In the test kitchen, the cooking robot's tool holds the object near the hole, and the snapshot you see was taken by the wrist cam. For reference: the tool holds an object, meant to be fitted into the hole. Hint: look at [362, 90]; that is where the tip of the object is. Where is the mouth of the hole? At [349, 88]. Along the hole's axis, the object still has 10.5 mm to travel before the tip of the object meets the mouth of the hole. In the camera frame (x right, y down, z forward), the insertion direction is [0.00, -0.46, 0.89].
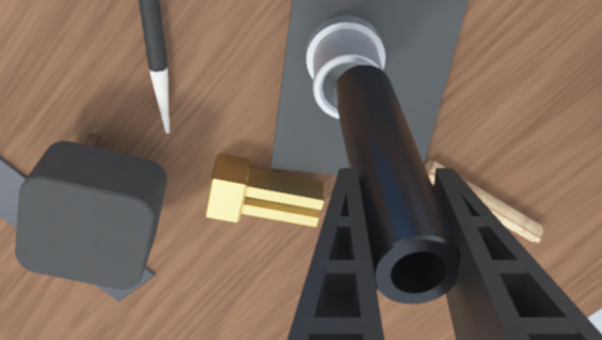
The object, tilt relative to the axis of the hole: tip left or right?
Left

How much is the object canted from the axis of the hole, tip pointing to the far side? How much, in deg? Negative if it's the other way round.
-0.8

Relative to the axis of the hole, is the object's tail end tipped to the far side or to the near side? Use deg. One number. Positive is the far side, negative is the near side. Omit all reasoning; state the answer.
+0.8

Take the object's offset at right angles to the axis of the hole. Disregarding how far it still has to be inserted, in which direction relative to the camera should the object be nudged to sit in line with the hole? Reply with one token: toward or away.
away

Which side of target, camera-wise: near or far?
Near.
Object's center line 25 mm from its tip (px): [377, 139]
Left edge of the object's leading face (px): [334, 96]
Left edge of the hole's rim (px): [322, 93]
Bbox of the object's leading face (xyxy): [334, 64, 391, 116]
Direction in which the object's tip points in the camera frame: [-0.06, -0.46, 0.88]
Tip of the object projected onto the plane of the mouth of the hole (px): [359, 74]
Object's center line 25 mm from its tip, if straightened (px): [371, 139]
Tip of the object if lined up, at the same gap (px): [352, 106]
